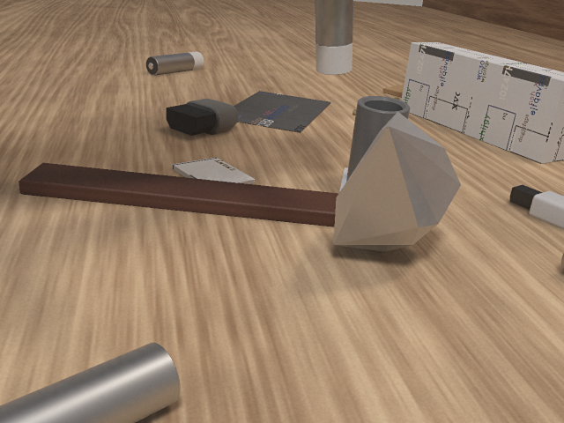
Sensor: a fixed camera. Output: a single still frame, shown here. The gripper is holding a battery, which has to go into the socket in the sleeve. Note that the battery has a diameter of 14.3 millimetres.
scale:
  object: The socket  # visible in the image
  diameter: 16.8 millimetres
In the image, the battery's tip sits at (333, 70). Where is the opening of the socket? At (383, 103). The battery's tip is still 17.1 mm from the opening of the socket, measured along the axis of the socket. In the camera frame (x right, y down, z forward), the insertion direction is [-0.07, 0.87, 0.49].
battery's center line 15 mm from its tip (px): (334, 31)
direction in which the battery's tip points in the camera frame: [0.04, 0.86, 0.50]
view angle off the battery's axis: 74°
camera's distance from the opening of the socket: 26.2 cm
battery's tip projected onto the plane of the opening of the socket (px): (329, 111)
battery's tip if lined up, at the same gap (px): (390, 64)
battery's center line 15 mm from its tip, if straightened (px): (338, 31)

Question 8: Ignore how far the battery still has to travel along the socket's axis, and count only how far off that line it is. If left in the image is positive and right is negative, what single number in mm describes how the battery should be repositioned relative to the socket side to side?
-22 mm

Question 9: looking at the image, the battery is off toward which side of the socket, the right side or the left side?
the left side

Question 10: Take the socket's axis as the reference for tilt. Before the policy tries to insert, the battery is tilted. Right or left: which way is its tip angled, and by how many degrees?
Right, 6 degrees

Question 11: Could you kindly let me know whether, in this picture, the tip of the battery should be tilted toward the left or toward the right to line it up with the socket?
The tip should be tilted toward the left.

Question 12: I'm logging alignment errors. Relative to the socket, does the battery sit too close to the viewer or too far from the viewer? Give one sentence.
It sits too close to the viewer.

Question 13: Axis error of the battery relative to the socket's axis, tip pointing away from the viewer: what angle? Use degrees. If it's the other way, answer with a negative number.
2
